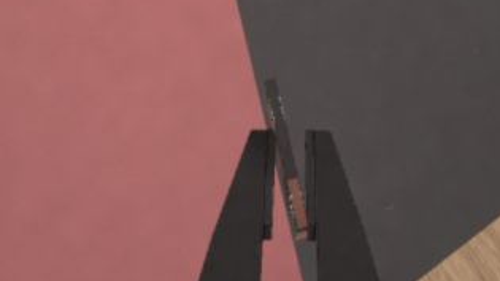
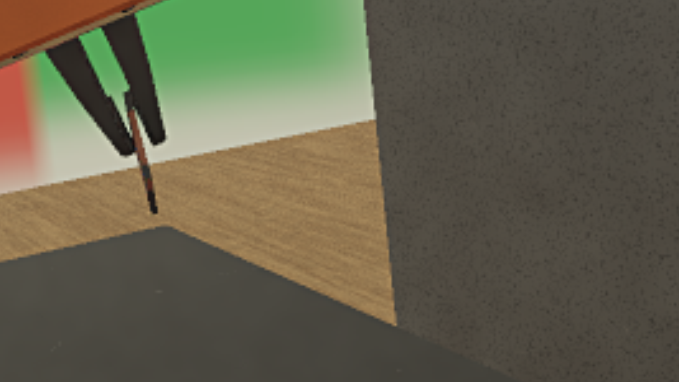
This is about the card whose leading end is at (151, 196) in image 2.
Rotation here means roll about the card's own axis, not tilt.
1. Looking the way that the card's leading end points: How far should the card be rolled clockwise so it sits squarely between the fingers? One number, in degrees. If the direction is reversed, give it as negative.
15
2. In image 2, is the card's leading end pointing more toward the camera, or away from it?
toward
